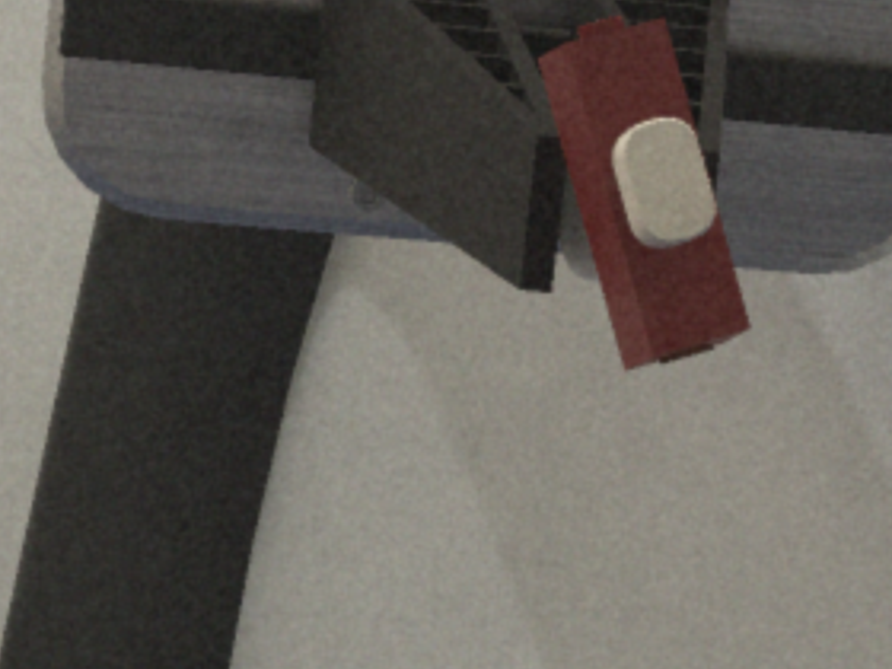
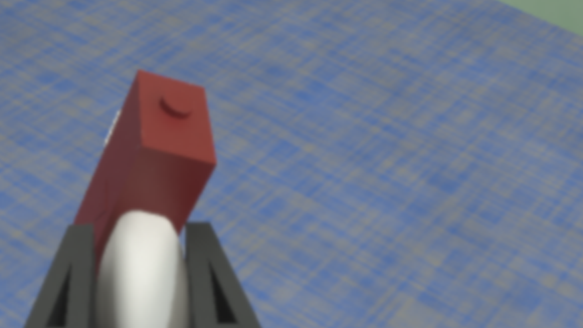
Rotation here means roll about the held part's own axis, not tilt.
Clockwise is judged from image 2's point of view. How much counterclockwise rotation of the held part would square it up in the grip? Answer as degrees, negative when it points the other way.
20
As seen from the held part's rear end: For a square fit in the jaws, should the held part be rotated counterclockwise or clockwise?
counterclockwise
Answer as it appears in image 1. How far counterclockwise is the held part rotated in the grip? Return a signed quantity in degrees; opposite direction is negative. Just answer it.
20
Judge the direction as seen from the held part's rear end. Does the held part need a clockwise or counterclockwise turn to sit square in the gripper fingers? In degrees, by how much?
counterclockwise, 20°
